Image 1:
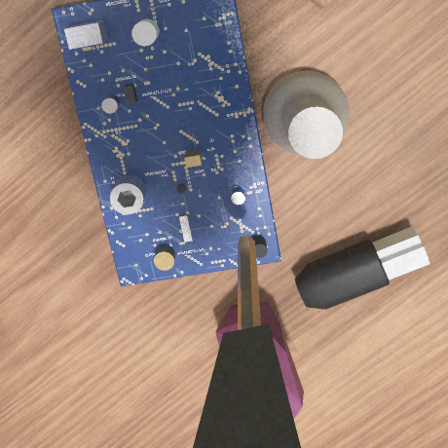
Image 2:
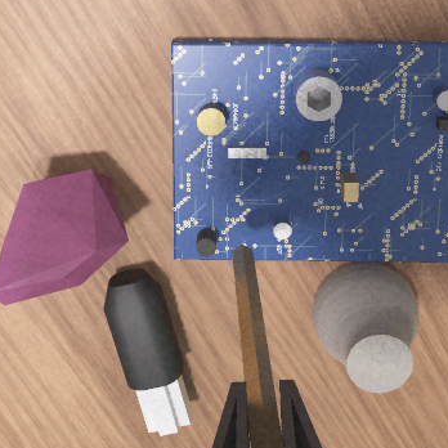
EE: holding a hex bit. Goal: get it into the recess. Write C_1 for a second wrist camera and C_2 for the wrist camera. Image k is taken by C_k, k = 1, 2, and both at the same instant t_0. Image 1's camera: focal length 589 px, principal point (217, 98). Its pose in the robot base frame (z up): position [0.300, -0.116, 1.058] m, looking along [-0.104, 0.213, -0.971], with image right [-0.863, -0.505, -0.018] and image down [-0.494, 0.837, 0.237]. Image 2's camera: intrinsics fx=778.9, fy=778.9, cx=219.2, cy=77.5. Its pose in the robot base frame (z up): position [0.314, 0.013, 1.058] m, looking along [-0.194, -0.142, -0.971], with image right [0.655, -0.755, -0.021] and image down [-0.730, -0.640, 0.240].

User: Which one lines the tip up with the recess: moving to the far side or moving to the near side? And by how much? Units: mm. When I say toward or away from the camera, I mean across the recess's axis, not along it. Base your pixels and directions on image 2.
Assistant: near side, 32.7 mm

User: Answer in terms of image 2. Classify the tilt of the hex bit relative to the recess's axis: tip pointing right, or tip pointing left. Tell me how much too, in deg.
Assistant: left, 3°

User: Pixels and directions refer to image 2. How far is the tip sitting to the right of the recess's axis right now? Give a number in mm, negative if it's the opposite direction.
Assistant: -23.4

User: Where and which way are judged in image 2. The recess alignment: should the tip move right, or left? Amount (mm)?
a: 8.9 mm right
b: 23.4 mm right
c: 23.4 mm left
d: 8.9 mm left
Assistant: b
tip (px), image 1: (246, 242)
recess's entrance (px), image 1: (126, 199)
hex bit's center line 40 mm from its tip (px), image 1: (248, 311)
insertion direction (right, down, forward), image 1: [0.02, -0.24, 0.97]
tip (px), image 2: (242, 254)
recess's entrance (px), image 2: (319, 99)
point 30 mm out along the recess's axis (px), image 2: (334, 139)
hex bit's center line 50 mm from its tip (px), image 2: (258, 385)
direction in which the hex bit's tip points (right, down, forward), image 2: [-0.03, -0.24, 0.97]
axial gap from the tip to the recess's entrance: 8.3 mm
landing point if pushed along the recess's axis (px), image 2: (242, 239)
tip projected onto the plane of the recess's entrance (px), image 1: (245, 230)
